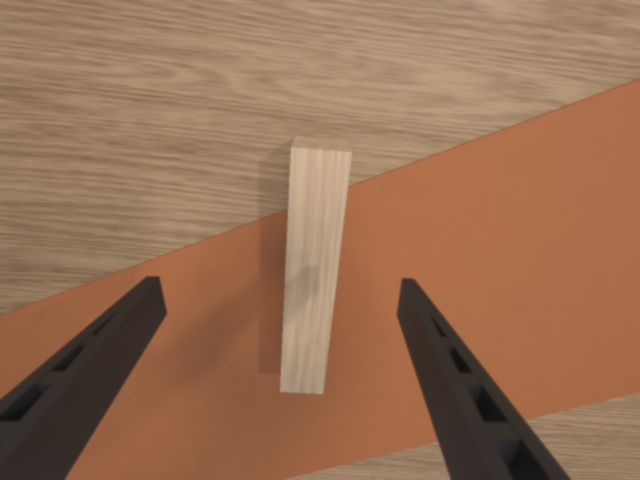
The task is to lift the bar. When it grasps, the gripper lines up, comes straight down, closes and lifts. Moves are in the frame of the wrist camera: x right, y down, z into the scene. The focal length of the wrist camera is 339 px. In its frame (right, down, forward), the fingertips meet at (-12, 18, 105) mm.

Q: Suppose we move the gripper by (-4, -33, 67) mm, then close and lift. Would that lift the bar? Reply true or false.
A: true

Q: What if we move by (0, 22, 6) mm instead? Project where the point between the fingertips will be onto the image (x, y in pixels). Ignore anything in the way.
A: (283, 359)

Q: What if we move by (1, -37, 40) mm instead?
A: (295, 195)

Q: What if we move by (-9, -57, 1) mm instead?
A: (255, 114)

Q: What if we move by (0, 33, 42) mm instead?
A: (292, 356)
